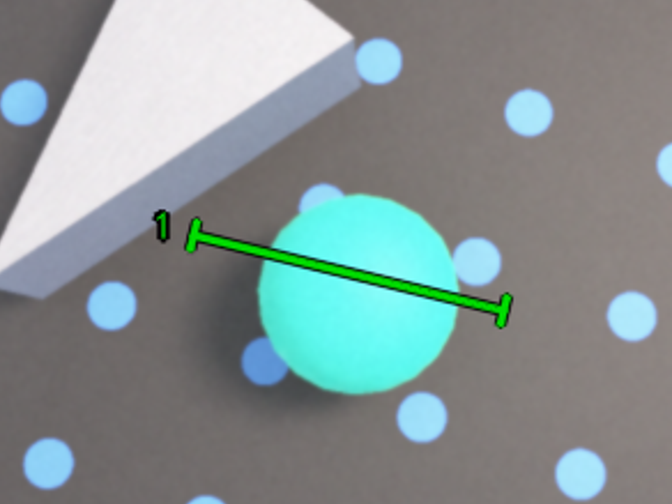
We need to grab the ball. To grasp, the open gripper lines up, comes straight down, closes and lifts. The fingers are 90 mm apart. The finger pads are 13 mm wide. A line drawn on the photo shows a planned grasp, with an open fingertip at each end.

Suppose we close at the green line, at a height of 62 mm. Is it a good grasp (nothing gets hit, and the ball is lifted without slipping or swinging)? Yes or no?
No
